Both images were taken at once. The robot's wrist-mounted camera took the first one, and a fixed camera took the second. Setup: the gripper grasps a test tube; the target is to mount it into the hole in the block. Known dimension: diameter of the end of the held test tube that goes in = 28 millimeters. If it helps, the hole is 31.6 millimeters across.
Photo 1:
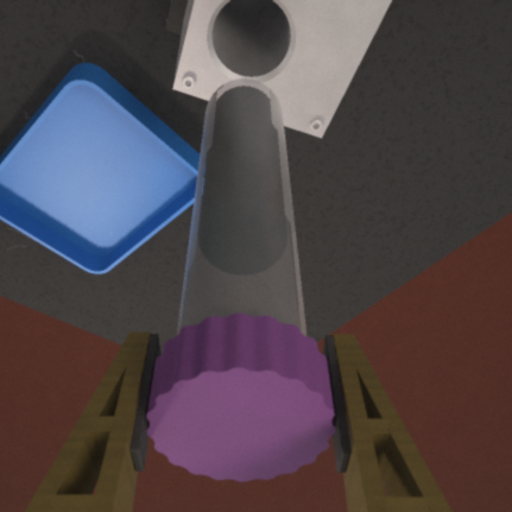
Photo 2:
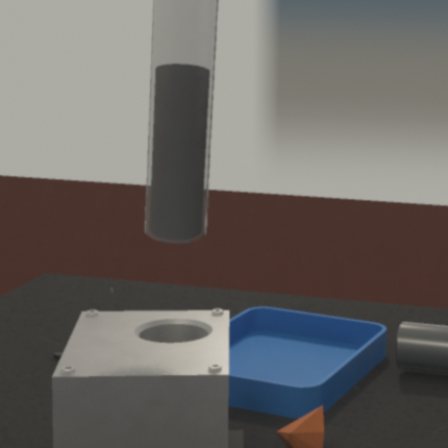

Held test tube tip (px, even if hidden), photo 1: [244, 118]
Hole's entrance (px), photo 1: [251, 40]
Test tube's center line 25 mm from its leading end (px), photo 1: [243, 149]
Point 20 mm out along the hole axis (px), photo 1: [251, 65]
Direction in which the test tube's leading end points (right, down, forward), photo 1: [0.00, -0.72, 0.69]
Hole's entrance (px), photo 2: [173, 330]
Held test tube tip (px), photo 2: [175, 233]
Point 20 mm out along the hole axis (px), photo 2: [173, 287]
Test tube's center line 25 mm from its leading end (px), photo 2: [177, 181]
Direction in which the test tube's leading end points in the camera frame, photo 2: [-0.08, 0.96, 0.27]
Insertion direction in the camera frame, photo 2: [-0.02, 0.99, 0.14]
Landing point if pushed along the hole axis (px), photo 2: [175, 325]
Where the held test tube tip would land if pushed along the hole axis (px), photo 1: [244, 57]

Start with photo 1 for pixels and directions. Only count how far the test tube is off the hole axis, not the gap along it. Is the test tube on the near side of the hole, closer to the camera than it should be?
No

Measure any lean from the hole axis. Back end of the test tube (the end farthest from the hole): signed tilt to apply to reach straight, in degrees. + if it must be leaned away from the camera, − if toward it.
9°

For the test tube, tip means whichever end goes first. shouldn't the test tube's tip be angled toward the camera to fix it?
yes

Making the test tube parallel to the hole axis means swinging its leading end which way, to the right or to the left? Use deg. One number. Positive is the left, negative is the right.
0

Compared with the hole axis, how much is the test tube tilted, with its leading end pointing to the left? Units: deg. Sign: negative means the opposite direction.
0

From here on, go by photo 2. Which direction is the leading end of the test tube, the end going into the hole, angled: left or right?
left

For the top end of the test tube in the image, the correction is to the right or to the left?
left

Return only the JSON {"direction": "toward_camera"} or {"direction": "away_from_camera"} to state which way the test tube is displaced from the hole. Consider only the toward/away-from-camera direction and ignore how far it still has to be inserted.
{"direction": "away_from_camera"}

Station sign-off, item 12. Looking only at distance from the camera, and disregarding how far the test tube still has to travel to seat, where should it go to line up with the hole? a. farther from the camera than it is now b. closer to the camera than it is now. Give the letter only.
b
